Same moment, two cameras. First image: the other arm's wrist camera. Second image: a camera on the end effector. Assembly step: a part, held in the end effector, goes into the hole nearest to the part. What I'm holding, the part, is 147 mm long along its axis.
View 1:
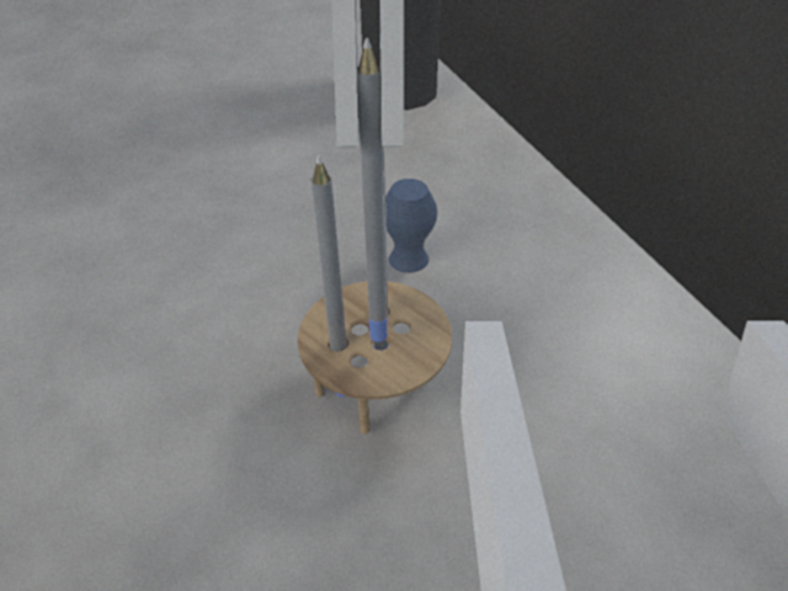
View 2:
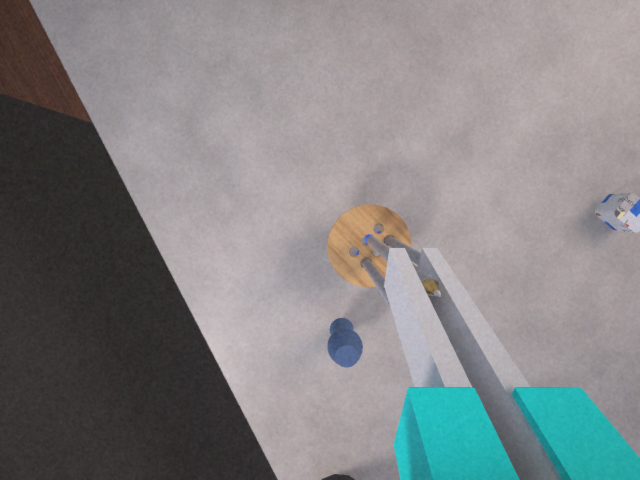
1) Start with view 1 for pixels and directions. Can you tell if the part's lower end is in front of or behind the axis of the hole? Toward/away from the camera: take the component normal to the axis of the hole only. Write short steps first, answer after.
View 1: leading end at (378, 336), hole at (380, 342)
View 2: leading end at (369, 238), hole at (366, 240)
Let g be the gap along the axis, d the offset away from view 1's camera, and s the offset to the right in view 1
s ≈ -0.8 mm
In view 1 it looks 2.9 mm out along the axis: 0.66 g + 0.75 d = 2.9
In view 2 it looks -2.8 mm across the axis (down is positive): 0.74 d + 0.67 s = -2.8
Solving: g = 7.9 mm, d = -3.1 mm
=> in front
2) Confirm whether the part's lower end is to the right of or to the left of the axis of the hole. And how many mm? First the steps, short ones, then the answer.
Leading end at (378, 336), hole at (380, 342)
Gap along the axis ≈ 7.8 mm
Pushed straight in, it lands at (379, 347)
Its miss has a component of 1.7 px to the left
Scale that way ≈ 2.03 px/mm
Offset = 1.7 / 2.03 = 0.8 mm
=> 0.8 mm left
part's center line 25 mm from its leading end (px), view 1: (377, 300)
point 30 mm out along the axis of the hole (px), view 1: (379, 299)
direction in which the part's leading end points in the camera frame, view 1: [0.00, 0.70, 0.71]
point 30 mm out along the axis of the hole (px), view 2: (373, 246)
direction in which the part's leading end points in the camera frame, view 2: [-0.02, -0.15, 0.99]
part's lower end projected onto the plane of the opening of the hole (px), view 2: (367, 237)
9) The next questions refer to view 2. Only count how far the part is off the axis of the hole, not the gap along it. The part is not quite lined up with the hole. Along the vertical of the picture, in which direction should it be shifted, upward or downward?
Downward
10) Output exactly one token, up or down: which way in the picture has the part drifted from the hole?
up
